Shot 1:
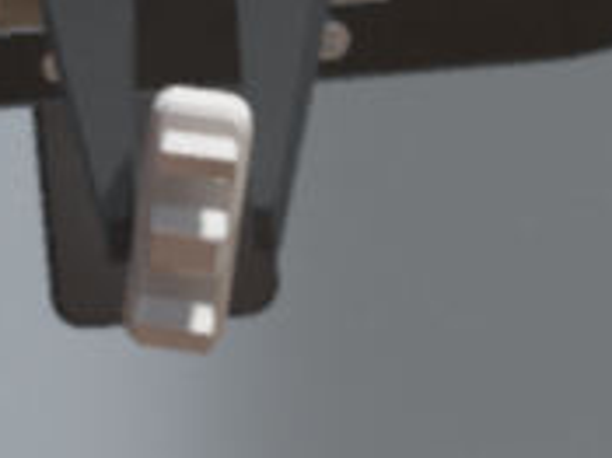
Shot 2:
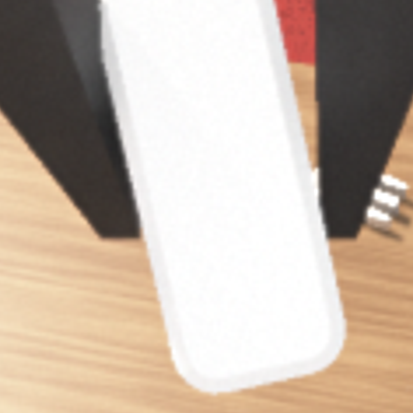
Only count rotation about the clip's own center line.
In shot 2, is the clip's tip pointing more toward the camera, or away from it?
away
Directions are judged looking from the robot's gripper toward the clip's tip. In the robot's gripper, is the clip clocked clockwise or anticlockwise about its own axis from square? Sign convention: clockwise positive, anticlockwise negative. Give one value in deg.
-13
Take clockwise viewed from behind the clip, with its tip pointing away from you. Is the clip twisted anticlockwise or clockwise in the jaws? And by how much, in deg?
anticlockwise, 13°
